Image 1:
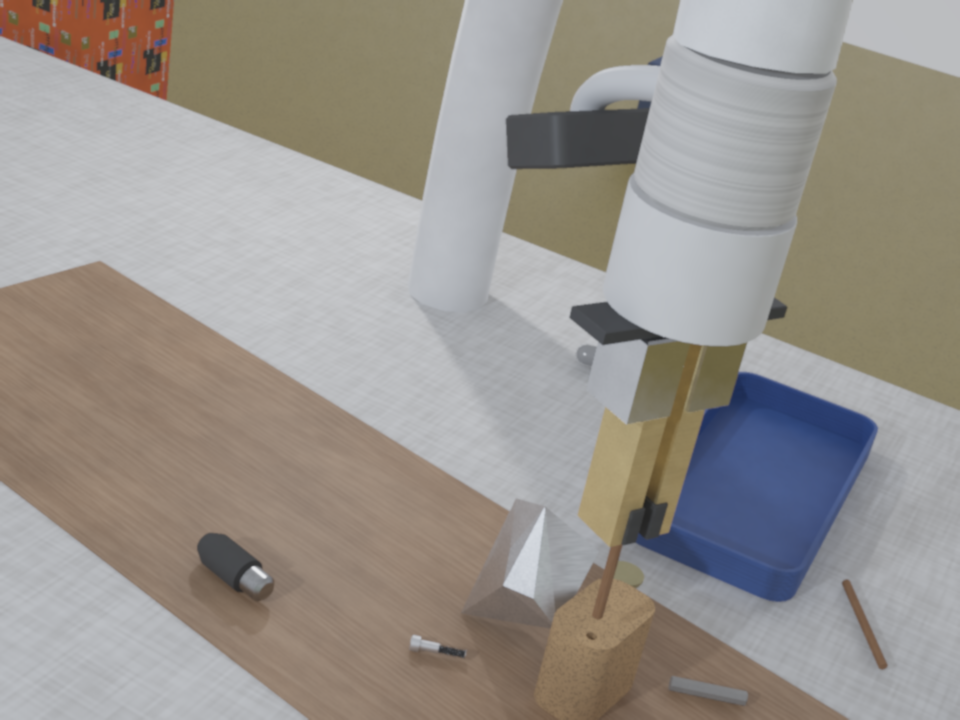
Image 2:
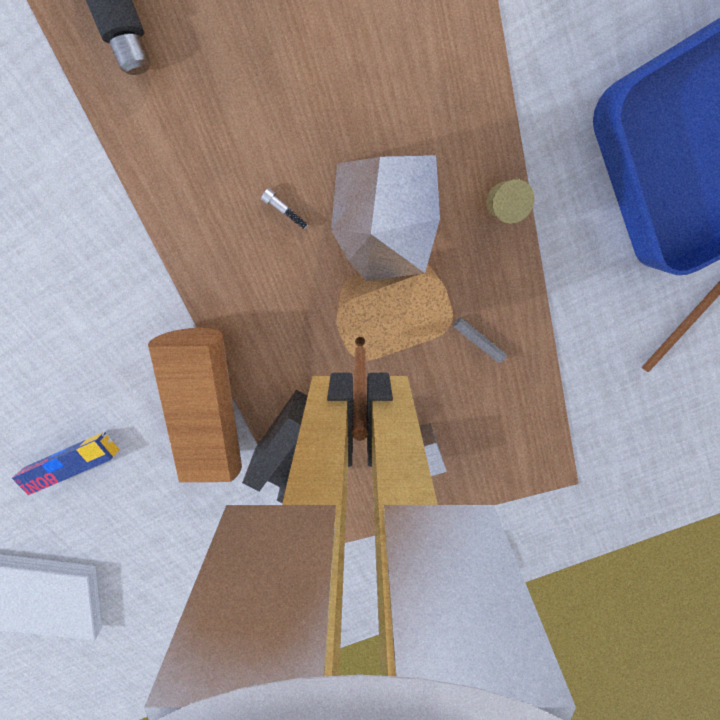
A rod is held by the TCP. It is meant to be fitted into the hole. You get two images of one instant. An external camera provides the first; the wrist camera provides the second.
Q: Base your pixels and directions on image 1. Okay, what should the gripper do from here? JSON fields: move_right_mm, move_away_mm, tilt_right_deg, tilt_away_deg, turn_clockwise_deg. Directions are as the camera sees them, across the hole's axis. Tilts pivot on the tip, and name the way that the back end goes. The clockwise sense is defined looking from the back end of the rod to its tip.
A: {"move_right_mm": 0.0, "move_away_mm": 0.0, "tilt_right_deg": 0, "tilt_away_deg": 0, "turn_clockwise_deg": 0}
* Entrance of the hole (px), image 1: (591, 636)
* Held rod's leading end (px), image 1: (597, 616)
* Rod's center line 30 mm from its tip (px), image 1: (611, 564)
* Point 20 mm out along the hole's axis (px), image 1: (601, 602)
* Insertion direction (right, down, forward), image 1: [-0.18, 0.86, 0.47]
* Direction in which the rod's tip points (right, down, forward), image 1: [-0.17, 0.86, 0.47]
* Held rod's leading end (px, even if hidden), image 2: (360, 350)
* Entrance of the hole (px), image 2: (360, 341)
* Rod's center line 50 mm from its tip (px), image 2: (360, 402)
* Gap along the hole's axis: 11.5 mm
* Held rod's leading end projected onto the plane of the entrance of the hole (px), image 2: (360, 341)
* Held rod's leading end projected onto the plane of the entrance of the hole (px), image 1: (591, 636)
